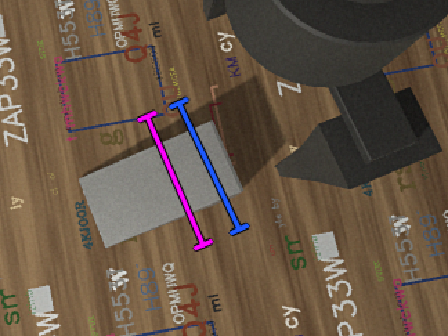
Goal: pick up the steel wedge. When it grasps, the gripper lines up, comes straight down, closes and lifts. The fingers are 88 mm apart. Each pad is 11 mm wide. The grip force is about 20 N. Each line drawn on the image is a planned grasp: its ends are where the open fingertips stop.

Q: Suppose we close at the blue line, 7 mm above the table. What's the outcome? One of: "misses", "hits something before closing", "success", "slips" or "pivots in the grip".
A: success
